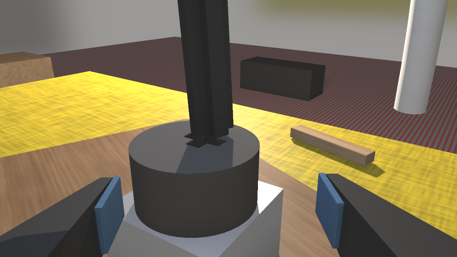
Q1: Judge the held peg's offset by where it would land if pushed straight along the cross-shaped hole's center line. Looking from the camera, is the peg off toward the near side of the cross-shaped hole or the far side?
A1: Far side

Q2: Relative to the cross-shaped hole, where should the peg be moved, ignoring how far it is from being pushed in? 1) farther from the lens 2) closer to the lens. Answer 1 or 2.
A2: 2

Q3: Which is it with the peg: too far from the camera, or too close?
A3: Too far from the camera, 4.9 mm.

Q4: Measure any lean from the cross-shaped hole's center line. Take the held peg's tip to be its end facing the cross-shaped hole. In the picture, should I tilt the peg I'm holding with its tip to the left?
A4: Yes

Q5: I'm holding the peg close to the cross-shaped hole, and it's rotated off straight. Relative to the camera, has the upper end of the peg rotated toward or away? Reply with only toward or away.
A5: toward

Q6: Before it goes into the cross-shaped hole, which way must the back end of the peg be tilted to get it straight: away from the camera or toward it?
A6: The back end must be tilted 2° away from the camera.

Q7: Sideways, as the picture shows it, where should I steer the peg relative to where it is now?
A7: Further left

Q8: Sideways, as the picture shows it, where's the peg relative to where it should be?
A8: Too far right

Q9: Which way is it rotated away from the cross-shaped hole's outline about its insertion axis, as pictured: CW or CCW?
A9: CW

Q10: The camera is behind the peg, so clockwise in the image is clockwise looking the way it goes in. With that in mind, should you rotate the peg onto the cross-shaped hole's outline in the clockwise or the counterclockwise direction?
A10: Rotate it in the counterclockwise direction.

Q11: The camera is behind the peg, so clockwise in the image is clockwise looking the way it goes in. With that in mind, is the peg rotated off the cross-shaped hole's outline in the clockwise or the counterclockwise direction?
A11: It's rotated off in the clockwise direction.
